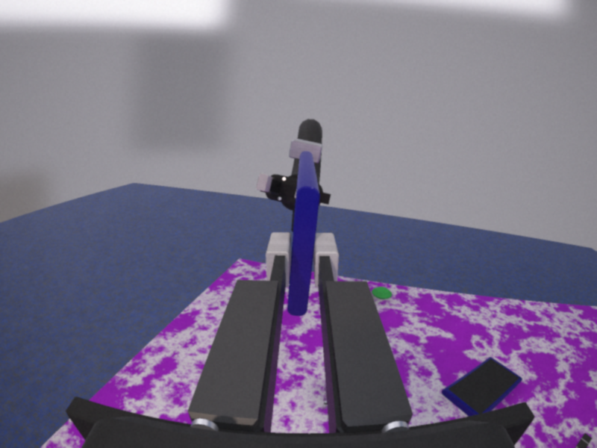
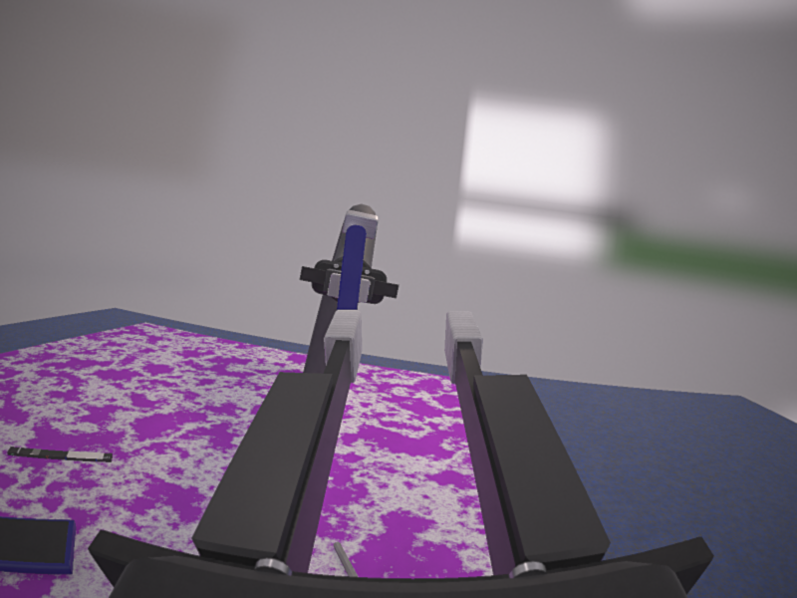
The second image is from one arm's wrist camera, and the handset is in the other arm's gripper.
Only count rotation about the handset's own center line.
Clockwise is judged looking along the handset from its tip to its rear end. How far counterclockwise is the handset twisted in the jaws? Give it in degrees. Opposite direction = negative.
4.2

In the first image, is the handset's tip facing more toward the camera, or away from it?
Away

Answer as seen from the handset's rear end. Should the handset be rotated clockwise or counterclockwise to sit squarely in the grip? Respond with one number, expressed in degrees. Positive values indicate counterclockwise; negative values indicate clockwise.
4.2

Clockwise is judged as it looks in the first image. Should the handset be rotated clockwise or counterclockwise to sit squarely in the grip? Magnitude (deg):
Counterclockwise, 4.2°
